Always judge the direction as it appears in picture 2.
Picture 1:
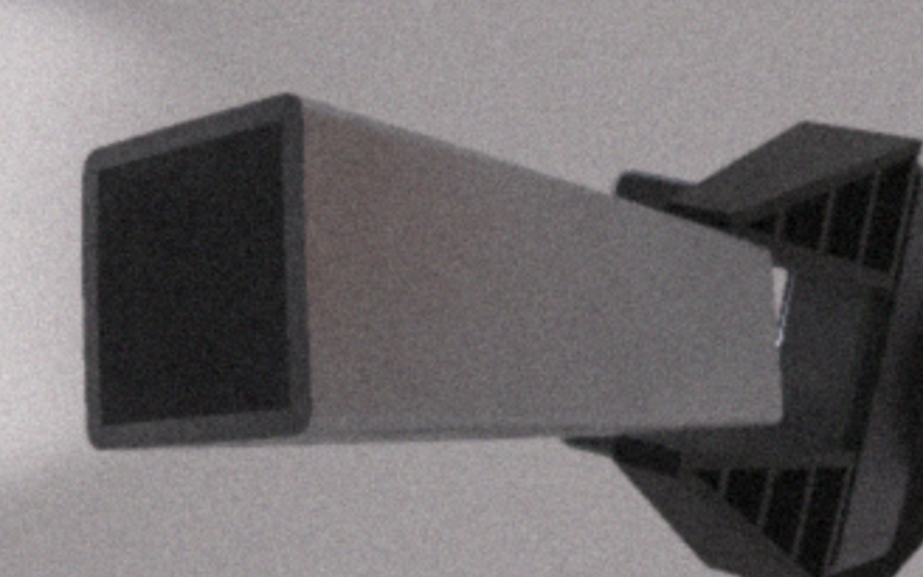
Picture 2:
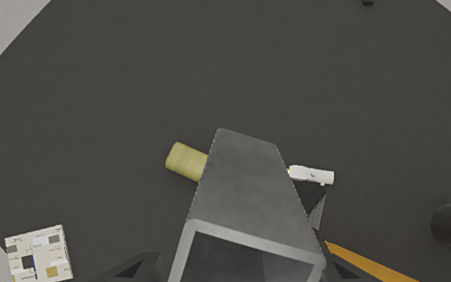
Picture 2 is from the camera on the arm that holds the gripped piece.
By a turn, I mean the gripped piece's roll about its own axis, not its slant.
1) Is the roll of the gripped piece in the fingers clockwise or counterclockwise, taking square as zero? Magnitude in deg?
clockwise, 17°
